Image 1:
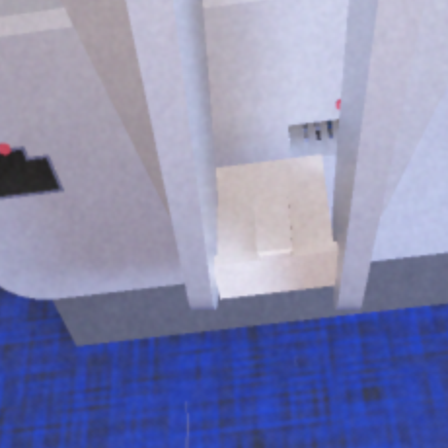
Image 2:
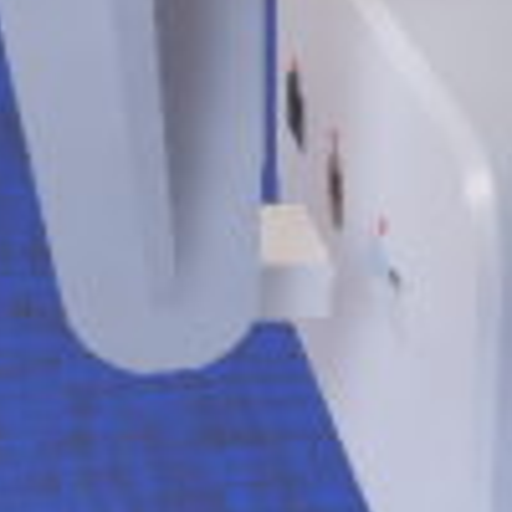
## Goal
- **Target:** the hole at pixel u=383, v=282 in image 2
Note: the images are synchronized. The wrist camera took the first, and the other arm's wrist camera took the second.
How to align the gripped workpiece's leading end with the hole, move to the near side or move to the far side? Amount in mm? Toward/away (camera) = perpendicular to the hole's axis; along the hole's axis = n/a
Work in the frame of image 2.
12.3 mm to the near side
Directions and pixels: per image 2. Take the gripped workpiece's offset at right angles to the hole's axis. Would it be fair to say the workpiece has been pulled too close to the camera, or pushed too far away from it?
pushed
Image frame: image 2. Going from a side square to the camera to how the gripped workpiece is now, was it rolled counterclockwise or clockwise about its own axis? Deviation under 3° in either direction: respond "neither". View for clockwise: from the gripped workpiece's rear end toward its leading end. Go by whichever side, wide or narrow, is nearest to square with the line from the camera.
clockwise
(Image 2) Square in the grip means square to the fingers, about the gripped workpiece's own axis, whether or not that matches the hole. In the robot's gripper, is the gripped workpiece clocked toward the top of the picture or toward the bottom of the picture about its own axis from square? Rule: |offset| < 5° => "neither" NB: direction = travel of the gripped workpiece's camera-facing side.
up
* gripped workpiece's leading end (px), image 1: [271, 176]
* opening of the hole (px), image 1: [343, 136]
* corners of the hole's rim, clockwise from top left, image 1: [287, 125], [398, 111], [397, 147], [292, 160]
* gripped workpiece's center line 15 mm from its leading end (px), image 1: [275, 240]
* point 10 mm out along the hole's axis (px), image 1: [350, 178]
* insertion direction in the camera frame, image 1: [-0.06, -0.84, 0.54]
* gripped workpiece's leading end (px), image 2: [319, 259]
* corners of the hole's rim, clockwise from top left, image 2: [367, 220], [402, 284], [400, 347], [366, 280]
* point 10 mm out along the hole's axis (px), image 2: [291, 289]
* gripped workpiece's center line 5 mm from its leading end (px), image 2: [275, 260]
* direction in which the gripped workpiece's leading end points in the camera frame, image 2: [0.98, -0.05, 0.17]
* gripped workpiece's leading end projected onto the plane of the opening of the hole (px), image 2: [360, 256]
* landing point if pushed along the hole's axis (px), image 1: [269, 157]
